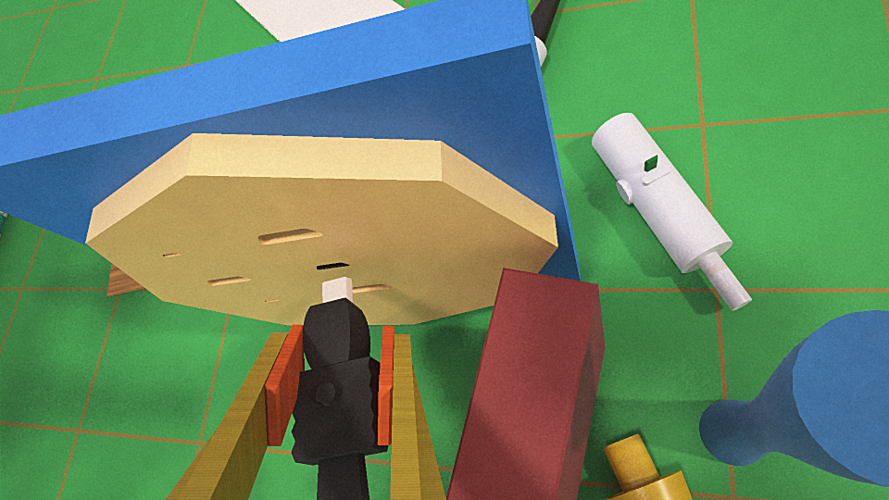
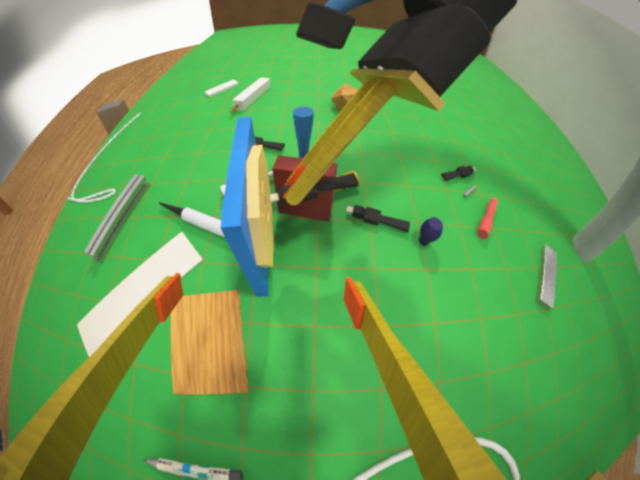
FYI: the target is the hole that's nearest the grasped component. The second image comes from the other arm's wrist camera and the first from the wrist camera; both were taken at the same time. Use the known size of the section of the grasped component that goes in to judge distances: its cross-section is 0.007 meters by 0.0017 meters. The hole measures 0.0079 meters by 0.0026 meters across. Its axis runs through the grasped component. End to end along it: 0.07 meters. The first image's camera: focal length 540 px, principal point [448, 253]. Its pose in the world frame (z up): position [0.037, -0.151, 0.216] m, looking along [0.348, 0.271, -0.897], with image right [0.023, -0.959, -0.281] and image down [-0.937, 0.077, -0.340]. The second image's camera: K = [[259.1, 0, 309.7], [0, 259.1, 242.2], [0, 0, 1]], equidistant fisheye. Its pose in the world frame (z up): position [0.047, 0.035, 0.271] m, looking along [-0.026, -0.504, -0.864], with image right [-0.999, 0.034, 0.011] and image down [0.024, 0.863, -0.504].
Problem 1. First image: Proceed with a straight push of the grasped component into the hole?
No. Tilt the grasped component's back end 4° left and 8° away from the camera, pivoting on its leading end. Shift the grasped component 1.0 mm left and 1.3 mm away from the camera. Then push it straight in.

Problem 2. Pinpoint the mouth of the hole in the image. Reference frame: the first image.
[331, 266]

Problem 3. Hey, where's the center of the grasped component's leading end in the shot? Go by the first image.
[335, 281]

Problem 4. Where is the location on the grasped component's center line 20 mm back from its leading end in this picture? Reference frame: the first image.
[338, 371]

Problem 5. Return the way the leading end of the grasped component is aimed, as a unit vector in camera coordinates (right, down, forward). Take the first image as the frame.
[-0.13, -0.87, 0.47]

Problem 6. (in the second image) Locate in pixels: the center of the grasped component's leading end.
[270, 198]

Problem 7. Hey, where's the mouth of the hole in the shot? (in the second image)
[265, 200]

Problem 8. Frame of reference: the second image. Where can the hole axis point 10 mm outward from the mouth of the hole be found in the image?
[278, 199]

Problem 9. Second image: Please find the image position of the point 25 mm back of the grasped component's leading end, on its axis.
[301, 190]

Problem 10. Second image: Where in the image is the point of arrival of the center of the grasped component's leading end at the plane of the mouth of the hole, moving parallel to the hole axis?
[265, 198]

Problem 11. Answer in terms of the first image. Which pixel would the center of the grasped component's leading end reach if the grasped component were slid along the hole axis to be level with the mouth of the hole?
[336, 264]

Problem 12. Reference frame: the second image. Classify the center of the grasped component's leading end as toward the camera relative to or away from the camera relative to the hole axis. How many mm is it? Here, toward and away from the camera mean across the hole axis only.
0.5 mm away
